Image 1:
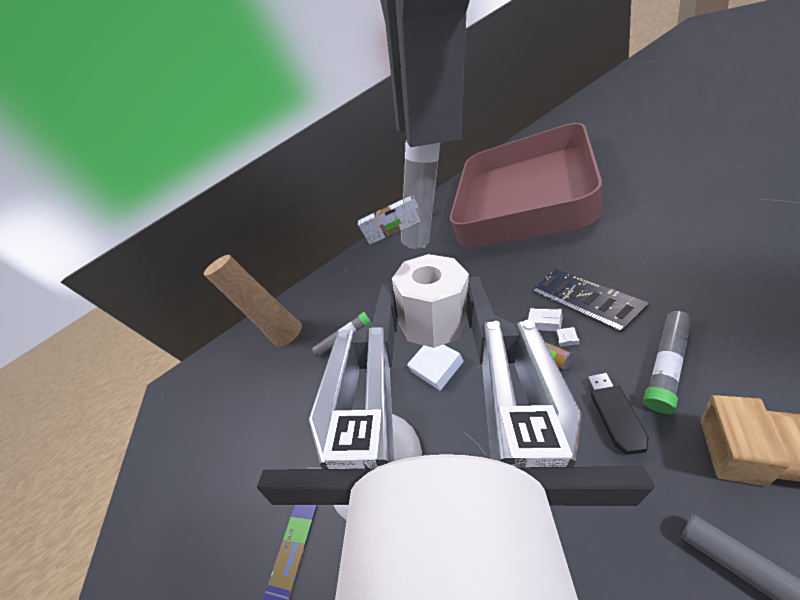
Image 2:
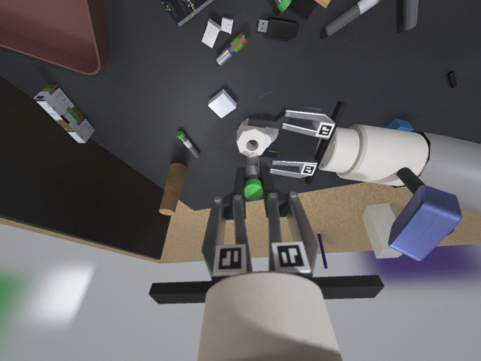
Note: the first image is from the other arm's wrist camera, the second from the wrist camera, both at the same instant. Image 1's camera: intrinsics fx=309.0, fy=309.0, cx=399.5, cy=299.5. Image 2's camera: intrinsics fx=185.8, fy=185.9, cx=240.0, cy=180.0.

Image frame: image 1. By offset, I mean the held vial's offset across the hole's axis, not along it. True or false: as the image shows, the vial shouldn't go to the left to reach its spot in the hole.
True
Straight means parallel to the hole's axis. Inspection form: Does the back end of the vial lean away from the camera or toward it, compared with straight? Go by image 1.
The back end leans 3.8° away from the camera.
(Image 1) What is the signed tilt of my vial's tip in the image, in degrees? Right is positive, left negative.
-8.3°
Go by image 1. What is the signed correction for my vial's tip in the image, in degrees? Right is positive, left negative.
8.3°
